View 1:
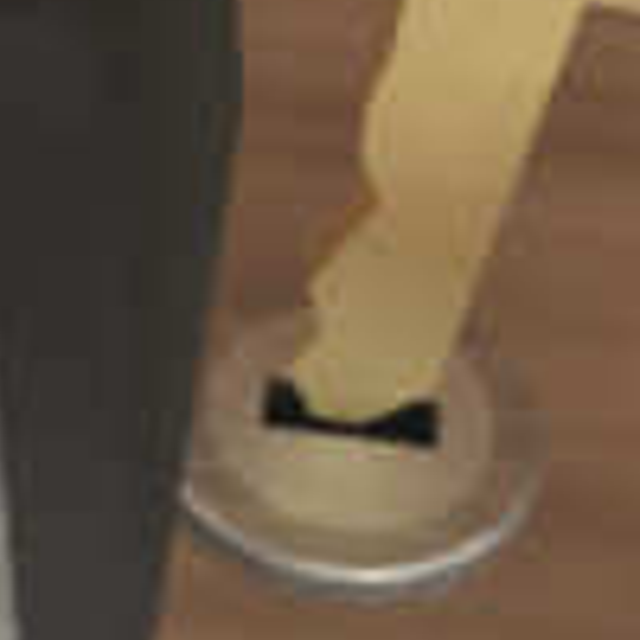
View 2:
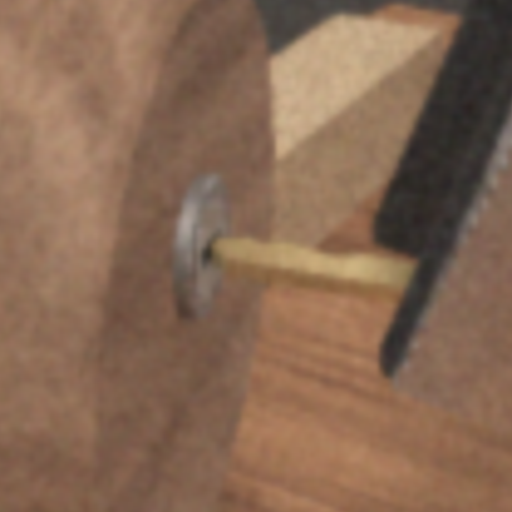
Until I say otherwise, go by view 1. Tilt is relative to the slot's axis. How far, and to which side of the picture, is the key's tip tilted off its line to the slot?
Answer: 3° to the left

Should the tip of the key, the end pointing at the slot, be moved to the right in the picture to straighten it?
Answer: Yes

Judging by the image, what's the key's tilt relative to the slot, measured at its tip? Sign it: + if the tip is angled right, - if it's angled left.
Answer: -3°

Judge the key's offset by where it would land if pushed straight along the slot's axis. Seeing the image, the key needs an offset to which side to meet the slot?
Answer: The right

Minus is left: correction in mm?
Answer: 1 mm
